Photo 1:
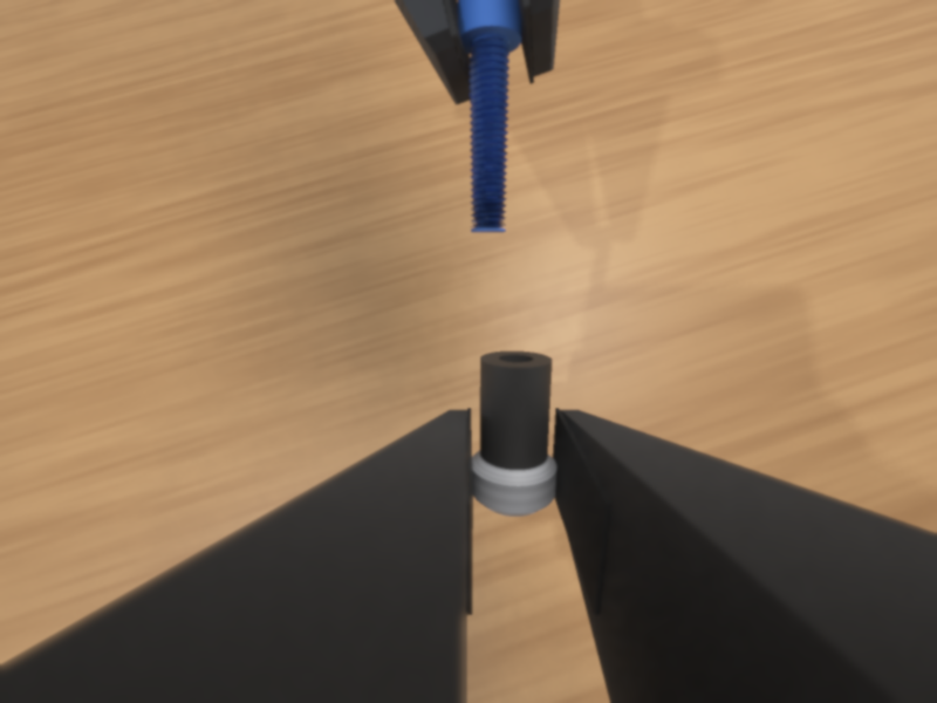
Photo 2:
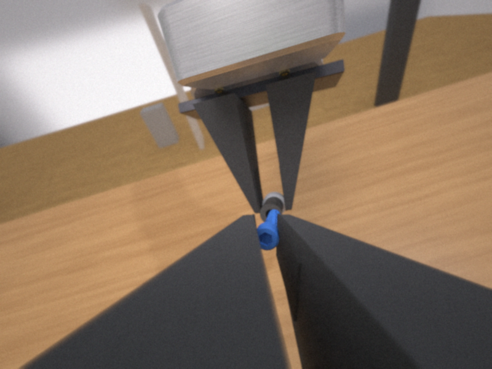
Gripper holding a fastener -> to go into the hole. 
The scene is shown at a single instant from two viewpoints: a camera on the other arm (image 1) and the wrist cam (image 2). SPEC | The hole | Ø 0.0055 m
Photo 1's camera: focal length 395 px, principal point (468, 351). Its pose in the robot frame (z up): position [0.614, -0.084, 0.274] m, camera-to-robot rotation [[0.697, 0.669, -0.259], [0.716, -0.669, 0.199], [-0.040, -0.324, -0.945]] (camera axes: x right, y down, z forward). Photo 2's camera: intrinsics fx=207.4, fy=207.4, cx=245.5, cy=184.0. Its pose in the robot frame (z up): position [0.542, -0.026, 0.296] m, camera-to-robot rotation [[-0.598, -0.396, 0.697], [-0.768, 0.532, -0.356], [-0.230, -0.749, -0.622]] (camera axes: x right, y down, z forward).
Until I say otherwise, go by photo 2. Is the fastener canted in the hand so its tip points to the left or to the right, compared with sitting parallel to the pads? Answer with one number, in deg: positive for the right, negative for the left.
+15
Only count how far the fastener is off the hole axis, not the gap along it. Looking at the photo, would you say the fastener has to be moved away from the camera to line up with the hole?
Yes
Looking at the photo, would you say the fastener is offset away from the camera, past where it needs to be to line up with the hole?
No
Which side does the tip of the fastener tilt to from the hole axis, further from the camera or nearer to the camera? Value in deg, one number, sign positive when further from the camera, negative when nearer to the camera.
+2
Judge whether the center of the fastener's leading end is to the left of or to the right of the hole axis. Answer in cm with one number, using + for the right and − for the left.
+0.2
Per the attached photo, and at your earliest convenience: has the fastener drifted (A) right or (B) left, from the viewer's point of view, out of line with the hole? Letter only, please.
A
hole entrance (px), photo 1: (515, 358)
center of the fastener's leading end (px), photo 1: (488, 232)
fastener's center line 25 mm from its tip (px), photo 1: (489, 15)
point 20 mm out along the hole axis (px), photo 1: (519, 228)
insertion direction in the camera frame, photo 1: [0.00, 0.98, 0.22]
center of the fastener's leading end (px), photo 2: (274, 214)
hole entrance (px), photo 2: (270, 214)
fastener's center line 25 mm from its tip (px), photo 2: (266, 236)
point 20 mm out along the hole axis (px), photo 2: (265, 228)
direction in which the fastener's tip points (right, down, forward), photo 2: [0.23, -0.13, 0.96]
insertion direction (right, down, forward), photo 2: [0.23, -0.17, 0.96]
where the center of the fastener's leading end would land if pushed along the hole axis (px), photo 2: (278, 203)
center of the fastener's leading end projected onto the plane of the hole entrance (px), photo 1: (486, 367)
